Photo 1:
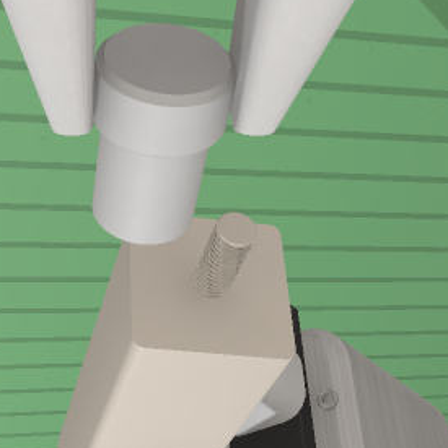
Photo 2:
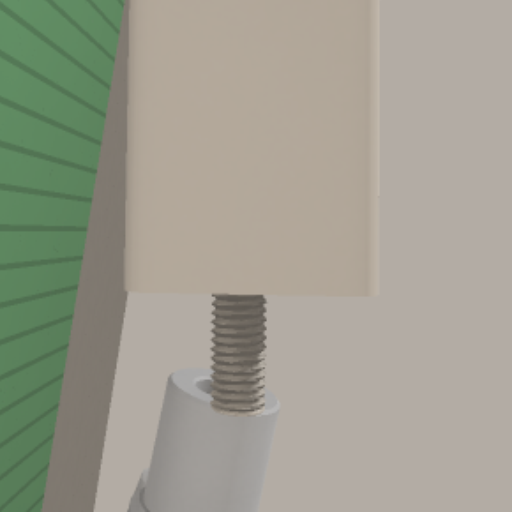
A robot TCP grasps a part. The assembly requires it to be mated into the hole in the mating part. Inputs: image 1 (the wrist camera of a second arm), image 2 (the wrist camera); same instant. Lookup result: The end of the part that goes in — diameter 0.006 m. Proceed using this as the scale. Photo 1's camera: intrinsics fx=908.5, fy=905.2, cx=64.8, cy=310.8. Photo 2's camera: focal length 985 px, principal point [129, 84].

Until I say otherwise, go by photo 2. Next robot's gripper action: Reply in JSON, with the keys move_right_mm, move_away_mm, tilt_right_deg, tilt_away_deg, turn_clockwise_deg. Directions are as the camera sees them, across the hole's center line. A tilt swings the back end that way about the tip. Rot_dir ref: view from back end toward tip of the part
{"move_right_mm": -1.9, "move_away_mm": 13.4, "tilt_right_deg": 11, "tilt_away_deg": -3, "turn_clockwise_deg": 0}
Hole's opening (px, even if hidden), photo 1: [142, 211]
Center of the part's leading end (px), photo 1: [237, 228]
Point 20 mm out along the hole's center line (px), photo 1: [126, 309]
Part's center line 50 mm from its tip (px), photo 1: [157, 387]
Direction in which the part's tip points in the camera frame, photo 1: [0.13, -0.51, -0.85]
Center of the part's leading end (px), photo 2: [237, 409]
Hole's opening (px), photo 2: [224, 388]
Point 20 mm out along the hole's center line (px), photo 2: [258, 226]
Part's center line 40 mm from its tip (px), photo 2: [242, 34]
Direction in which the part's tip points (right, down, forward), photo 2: [-0.02, 1.00, -0.04]
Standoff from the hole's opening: 2.5 mm
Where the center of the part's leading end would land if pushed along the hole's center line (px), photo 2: [233, 431]
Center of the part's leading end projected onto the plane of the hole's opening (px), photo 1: [241, 214]

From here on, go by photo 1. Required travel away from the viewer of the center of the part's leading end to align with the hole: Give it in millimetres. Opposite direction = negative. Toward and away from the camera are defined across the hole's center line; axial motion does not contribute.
-3.3

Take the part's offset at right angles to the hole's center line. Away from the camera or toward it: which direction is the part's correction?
Toward the camera.

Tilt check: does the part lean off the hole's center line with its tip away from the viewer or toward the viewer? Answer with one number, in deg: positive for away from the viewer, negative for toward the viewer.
-9

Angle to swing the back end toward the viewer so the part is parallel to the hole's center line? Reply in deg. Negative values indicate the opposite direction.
9
